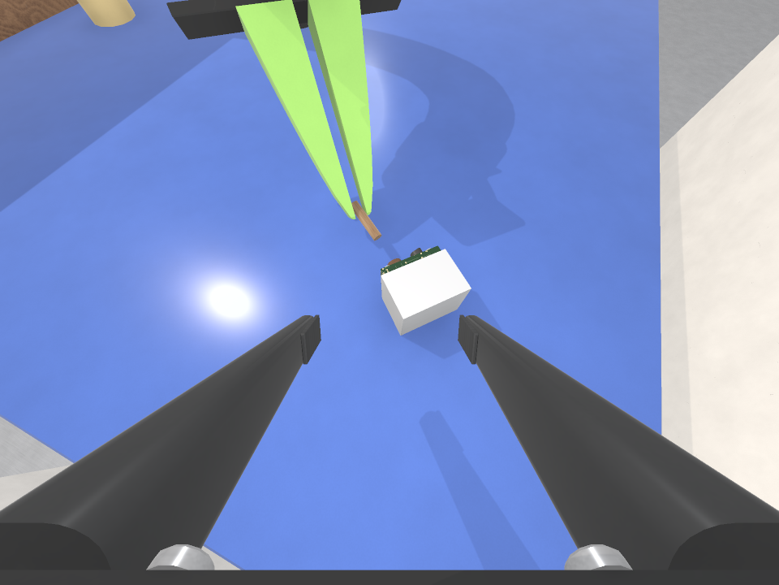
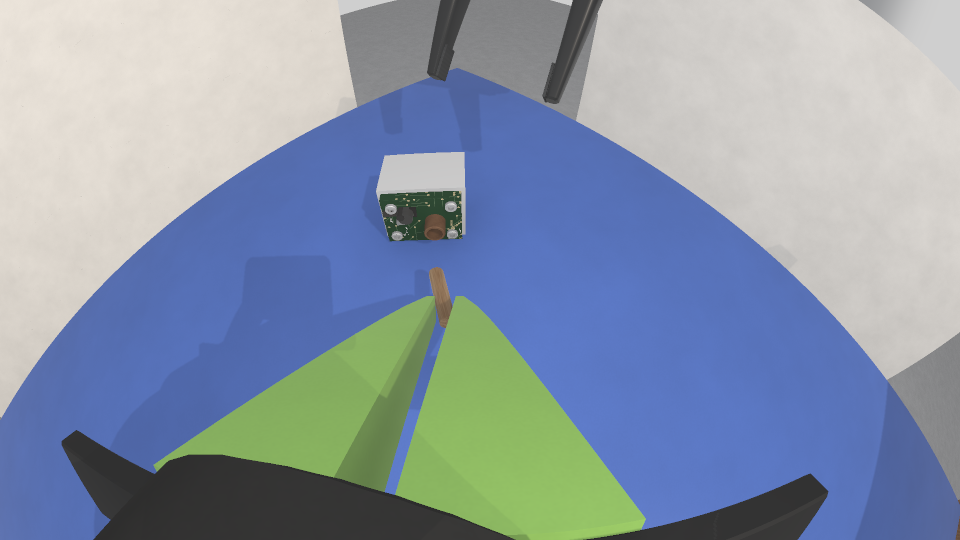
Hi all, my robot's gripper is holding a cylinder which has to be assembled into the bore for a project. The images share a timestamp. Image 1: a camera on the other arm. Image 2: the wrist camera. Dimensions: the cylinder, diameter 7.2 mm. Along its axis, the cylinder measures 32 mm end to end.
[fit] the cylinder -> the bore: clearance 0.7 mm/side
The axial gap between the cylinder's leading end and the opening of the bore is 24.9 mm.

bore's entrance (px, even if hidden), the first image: (393, 262)
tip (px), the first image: (377, 237)
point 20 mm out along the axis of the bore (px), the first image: (382, 242)
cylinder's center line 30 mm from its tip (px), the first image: (355, 206)
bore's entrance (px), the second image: (434, 234)
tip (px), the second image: (436, 273)
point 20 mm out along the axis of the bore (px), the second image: (433, 265)
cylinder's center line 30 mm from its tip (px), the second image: (447, 318)
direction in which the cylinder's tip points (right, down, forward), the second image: [-0.24, -0.65, 0.72]
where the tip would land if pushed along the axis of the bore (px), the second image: (437, 233)
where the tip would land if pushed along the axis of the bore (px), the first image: (391, 263)
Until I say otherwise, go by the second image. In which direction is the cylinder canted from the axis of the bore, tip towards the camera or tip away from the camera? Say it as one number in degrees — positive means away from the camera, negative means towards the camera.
16
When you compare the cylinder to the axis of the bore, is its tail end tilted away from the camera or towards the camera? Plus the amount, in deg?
towards, 16 degrees
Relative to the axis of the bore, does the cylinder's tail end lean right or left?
right
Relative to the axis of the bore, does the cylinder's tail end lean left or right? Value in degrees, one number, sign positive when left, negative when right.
-10
